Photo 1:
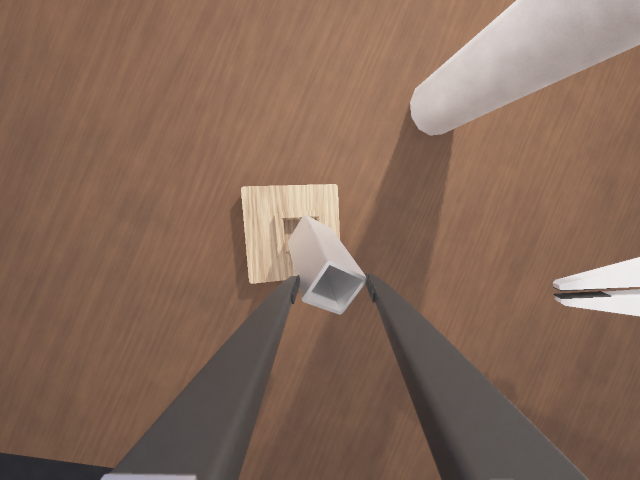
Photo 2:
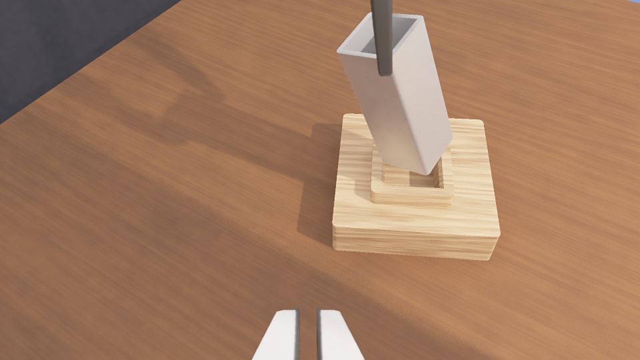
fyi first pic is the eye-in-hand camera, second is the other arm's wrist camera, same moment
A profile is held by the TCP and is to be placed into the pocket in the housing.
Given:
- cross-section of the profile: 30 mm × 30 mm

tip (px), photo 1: [310, 236]
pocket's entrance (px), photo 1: [301, 235]
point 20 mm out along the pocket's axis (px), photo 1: [304, 237]
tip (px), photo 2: [417, 149]
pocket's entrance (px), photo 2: [411, 163]
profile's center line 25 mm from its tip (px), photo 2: [406, 117]
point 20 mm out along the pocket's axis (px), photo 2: [415, 139]
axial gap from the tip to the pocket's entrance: 18 mm
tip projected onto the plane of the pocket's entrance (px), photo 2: [413, 170]
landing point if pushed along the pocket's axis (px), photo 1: [306, 234]
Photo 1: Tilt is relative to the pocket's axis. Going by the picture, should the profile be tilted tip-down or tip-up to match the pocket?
tip-down
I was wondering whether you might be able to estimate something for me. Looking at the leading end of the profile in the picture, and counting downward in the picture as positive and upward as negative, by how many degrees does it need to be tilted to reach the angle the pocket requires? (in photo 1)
+19°
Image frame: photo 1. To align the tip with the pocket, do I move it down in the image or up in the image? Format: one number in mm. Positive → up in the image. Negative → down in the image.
-1
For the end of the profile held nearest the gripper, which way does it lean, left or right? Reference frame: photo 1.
right
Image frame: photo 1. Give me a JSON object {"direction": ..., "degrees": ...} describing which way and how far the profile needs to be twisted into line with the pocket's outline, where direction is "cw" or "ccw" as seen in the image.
{"direction": "ccw", "degrees": 31}
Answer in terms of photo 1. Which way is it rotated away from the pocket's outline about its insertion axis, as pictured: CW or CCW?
CW
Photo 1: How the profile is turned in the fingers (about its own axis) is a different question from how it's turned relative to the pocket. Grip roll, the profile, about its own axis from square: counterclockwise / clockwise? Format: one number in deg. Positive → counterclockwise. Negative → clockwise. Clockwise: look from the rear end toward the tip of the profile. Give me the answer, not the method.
-35
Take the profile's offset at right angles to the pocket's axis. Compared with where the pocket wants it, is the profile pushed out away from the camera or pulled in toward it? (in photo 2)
Pulled in
